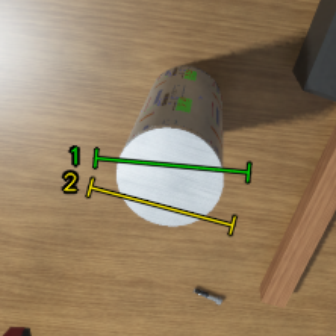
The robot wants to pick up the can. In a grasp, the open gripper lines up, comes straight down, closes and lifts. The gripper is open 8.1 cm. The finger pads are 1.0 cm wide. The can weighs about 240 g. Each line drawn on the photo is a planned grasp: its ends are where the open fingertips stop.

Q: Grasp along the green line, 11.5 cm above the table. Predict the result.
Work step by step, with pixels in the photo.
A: Open fingertips: (95, 158) and (248, 172)
Way in: clear.
The fingers overlap it by 1.9 cm from their tips.
Width at the pads: 5.2 cm
Once gripped, the pads press on it head-on.
Weight: about 240 g
Center of mass: (179, 134), 0.1 cm horizontally from the middle of where it's gripped
The pads can hold that.
Answer: It's held firmly, and lifts cleanly.
